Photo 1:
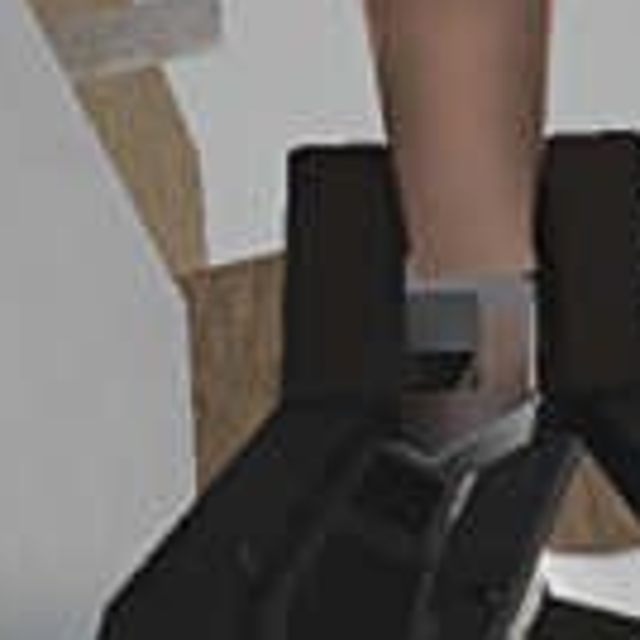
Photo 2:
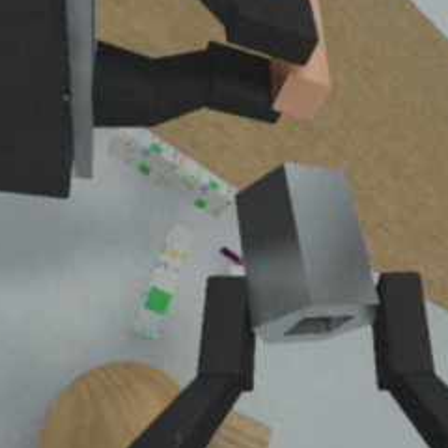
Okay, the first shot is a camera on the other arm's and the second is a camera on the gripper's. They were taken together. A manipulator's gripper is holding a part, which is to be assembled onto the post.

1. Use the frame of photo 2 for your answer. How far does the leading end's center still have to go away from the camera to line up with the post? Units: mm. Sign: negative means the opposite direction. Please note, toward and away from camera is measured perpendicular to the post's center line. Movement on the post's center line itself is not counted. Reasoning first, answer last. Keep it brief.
Photo 2: leading end at x=293, y=199, post at x=301, y=98
Photo 1: leading end at x=430, y=340, post at x=469, y=220
Let g be the gap along the axis, d the offset away from photo 2's camera, and s the offset to the right in photo 2
s ≈ -4.6 mm
In photo 2 it looks 23.4 mm out along the axis: 0.67 g + 0.75 d + 0.02 s = 23.4
In photo 1 it looks 15.4 mm out along the axis: 0.44 g - 0.43 d - 0.79 s = 15.4
Solving: g = 30.6 mm, d = 4.0 mm
Answer: -4.0

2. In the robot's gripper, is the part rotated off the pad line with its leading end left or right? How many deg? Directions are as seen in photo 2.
Left, 9°

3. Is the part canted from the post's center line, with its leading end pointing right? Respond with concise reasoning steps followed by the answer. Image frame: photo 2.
Leading end at x=293, y=199
30 mm back along its center line: x=314, y=309
If it were straight, that would be at x=302, y=309
The difference has a component of 12.5 px right
At about 4.38 px/mm, that's 12.5 / 4.38 = 2.9 mm
Its tail end leans asin(2.9 / 30) = 6° that way, so its leading end points left
Answer: No
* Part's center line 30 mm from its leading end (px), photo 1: x=442, y=385
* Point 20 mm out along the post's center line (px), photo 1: x=472, y=292
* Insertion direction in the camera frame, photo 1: [-0.05, -0.47, -0.88]
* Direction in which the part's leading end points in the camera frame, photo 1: [-0.05, -0.37, -0.93]
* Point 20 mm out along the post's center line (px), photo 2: x=307, y=154
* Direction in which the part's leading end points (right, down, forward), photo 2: [-0.17, -0.91, 0.37]
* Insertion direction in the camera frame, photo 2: [-0.07, -0.91, 0.41]
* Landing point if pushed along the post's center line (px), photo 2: x=286, y=111
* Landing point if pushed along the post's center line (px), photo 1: x=415, y=241

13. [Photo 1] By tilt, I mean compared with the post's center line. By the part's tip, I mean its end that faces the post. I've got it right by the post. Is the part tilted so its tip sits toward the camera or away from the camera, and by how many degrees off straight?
Tip toward the camera, 6°
